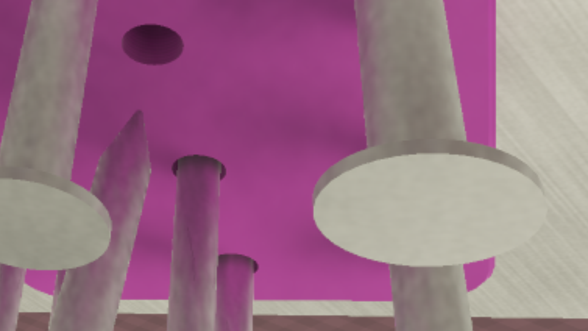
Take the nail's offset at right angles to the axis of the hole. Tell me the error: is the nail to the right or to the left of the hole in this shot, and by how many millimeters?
To the left, 1 millimeter
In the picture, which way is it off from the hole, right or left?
left
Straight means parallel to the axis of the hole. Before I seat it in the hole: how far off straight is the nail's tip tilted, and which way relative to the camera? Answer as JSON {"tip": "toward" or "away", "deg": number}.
{"tip": "away", "deg": 7}
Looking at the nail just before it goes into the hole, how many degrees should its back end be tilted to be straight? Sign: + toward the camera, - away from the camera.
-7°
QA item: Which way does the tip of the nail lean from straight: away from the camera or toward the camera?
The tip leans 7° away from the camera.
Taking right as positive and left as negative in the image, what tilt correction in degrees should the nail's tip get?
-6°
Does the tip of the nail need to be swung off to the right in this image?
No.
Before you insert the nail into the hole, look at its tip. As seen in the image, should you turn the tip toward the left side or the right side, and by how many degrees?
The left side, 6 degrees
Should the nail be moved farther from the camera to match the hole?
No
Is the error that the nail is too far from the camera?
Yes
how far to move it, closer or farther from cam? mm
closer, 2 mm
